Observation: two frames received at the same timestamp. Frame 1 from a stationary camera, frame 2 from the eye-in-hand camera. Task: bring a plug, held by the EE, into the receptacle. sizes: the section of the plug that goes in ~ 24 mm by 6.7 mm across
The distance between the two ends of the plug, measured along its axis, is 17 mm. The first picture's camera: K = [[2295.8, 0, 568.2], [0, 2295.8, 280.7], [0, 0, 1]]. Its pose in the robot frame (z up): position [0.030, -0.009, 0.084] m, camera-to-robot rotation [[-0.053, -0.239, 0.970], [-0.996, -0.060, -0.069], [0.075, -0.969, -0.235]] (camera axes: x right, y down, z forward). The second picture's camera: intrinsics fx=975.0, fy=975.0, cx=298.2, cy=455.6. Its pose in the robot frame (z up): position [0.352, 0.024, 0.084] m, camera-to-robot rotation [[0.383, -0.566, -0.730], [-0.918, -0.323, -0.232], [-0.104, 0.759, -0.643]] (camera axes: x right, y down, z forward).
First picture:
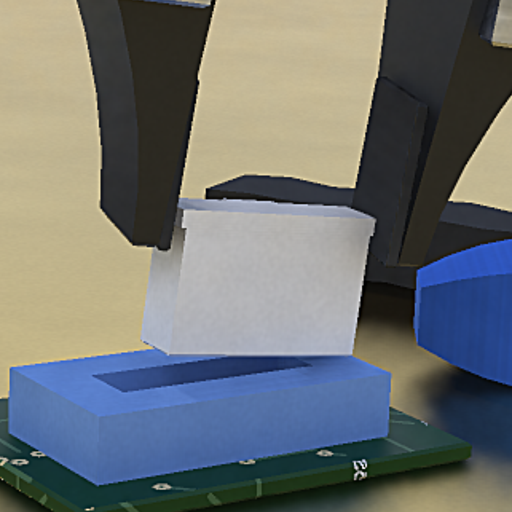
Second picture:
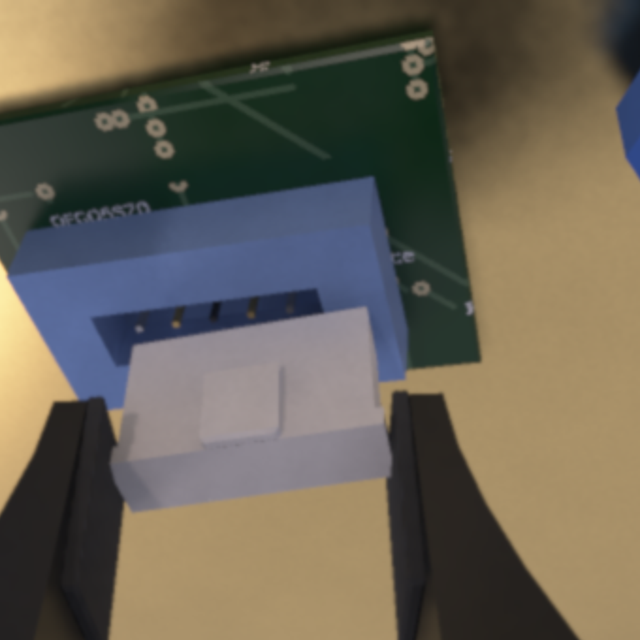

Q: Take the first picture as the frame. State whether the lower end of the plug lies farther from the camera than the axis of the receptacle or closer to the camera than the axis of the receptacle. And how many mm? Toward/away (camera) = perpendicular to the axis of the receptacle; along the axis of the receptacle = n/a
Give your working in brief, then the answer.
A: The first picture: leading end at (247, 349), receptacle at (203, 370)
The second picture: leading end at (255, 349), receptacle at (210, 329)
Let g be the gap along the axis, d the offset away from the first picture's camera, and s the offset to the right in the first picture
s ≈ 4.8 mm
In the first picture it looks 2.5 mm out along the axis: 0.96 g + 0.28 d = 2.5
In the second picture it looks 0.8 mm out along the axis: 0.69 g - 0.72 d + 0.05 s = 0.8
Solving: g = 2.2 mm, d = 1.3 mm
=> farther, 1.3 mm
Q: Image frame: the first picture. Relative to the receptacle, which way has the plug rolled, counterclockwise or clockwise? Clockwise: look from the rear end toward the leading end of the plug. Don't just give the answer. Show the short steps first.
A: Across its leading end, its midline runs from (154, 349) to (336, 350)
Matched to the receptacle, that would run from (156, 350) to (334, 349)
So it's rolled about 2° clockwise
=> clockwise
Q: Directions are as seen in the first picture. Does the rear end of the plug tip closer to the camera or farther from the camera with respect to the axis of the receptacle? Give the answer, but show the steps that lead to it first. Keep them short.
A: If it were straight, the plug would be seen about 74° from end-on
It's seen about 78° from end-on
Its rear end leans 78 - 74 = 4° farther from the camera, so its leading end points closer to the camera
=> farther
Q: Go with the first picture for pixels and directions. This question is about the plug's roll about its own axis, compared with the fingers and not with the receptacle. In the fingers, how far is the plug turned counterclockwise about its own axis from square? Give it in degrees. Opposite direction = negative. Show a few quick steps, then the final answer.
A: Across its leading end, its midline runs from (154, 349) to (336, 350)
Square in the fingers, that would run from (146, 344) to (344, 355)
So it's rolled about 11° counterclockwise
=> 11
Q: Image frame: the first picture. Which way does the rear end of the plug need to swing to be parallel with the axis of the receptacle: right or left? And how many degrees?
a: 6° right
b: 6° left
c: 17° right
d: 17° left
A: b
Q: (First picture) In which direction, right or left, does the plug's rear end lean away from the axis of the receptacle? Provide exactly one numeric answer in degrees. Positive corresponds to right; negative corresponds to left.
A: 6
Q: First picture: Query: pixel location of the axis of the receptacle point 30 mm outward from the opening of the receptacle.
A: (214, 109)
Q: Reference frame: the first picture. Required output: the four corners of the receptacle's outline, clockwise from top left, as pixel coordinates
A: (90, 375), (278, 349), (312, 365), (123, 392)
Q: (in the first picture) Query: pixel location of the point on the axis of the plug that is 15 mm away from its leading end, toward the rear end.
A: (266, 221)
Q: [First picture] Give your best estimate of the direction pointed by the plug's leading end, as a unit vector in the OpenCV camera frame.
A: [-0.16, 0.97, 0.16]
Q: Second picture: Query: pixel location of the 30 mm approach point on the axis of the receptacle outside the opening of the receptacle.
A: (153, 569)
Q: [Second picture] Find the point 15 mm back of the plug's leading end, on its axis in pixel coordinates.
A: (252, 458)
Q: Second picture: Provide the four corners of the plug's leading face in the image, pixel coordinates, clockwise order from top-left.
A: (133, 343), (366, 304), (376, 354), (154, 389)
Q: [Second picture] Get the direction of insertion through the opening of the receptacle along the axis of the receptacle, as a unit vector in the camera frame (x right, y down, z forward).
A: [0.10, -0.76, 0.64]
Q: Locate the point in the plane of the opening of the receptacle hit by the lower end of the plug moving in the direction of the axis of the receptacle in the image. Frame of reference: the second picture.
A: (258, 334)
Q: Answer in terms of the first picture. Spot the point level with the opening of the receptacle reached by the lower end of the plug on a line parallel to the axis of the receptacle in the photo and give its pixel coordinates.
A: (246, 368)
